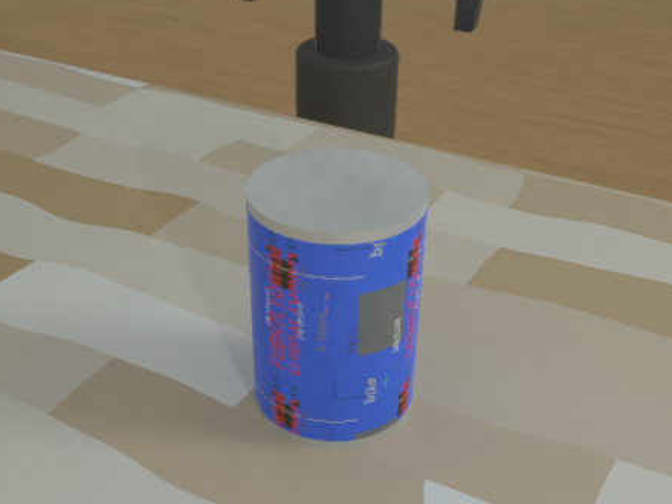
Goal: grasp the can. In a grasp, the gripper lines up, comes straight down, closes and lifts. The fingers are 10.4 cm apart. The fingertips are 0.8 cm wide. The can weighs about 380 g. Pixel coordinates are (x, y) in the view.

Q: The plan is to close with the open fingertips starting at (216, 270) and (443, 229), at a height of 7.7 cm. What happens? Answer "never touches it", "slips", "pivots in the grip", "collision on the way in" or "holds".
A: holds
